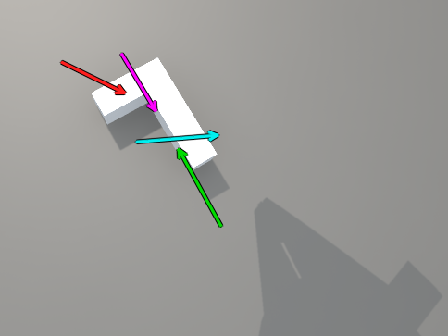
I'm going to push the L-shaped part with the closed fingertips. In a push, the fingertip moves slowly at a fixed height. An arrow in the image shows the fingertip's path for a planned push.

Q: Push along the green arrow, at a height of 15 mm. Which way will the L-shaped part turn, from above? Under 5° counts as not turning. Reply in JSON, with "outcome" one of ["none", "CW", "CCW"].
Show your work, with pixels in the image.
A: The push goes from (220, 225) to (178, 149).
In the image, it goes mostly up.
The center of mass is at (157, 110).
The push's line passes through the center of mass.
Pushing up, through the center of mass, slides it with almost no turn.
Answer: {"outcome": "none"}
